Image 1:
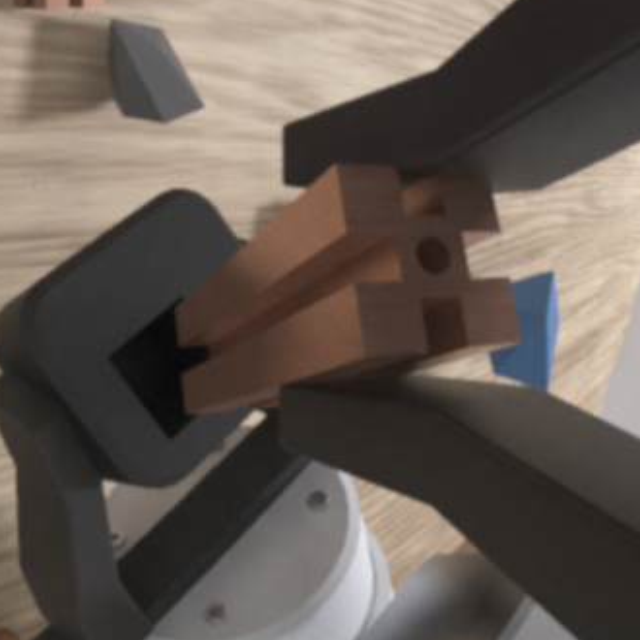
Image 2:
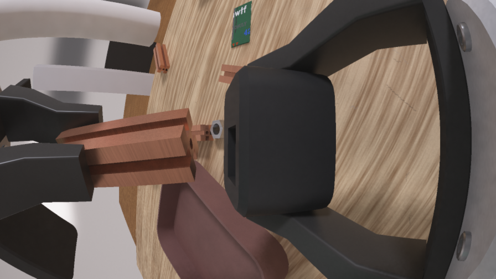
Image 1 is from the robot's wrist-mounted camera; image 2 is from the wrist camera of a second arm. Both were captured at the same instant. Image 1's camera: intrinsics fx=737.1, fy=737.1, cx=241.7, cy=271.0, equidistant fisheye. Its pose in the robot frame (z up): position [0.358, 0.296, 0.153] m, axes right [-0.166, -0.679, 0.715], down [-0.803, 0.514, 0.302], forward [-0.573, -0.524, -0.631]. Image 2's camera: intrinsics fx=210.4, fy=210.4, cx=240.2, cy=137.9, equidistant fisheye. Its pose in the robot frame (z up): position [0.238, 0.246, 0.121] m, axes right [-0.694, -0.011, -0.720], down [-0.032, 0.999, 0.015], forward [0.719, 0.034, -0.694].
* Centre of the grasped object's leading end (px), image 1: (231, 357)
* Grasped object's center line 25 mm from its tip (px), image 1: (301, 322)
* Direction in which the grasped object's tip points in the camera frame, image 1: [-0.32, 0.26, 0.91]
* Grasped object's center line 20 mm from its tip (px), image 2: (129, 151)
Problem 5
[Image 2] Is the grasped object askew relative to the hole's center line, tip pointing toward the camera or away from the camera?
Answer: Toward
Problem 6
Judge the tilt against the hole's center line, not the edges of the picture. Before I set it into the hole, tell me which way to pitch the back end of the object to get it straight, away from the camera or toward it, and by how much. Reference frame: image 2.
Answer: Toward the camera by 10.2°
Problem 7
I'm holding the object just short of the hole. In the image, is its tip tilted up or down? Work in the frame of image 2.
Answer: Up
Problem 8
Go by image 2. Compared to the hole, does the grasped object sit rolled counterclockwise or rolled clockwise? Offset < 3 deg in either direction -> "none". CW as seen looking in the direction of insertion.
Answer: Clockwise
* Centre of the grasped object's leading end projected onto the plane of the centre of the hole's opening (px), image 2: (232, 144)
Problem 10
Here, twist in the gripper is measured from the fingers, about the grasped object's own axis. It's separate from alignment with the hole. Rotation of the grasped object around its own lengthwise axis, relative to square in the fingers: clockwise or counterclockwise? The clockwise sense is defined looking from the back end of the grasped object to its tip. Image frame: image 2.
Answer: Counterclockwise
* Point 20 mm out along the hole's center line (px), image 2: (162, 153)
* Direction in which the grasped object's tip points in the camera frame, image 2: [0.99, -0.12, 0.01]
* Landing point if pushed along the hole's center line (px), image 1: (194, 364)
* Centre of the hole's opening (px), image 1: (175, 367)
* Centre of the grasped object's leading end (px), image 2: (191, 143)
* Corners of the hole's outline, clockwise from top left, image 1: (106, 357), (181, 295), (239, 376), (170, 441)
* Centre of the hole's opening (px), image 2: (231, 154)
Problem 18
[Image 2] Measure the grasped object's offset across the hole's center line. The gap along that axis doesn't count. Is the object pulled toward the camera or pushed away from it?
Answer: pulled
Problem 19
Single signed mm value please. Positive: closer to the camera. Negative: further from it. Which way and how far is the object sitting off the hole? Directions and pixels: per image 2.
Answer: 1.7
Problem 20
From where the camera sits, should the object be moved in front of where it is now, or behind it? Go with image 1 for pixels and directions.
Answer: in front
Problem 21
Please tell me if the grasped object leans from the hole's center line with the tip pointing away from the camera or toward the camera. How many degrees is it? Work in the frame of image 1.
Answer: 11.0 deg away
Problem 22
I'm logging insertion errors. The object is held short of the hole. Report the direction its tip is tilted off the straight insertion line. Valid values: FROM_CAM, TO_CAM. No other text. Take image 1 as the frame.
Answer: FROM_CAM
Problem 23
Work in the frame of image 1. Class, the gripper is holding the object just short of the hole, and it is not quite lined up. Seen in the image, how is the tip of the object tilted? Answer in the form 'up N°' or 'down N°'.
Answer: down 5.3°
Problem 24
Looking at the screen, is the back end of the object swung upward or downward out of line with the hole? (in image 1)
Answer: upward
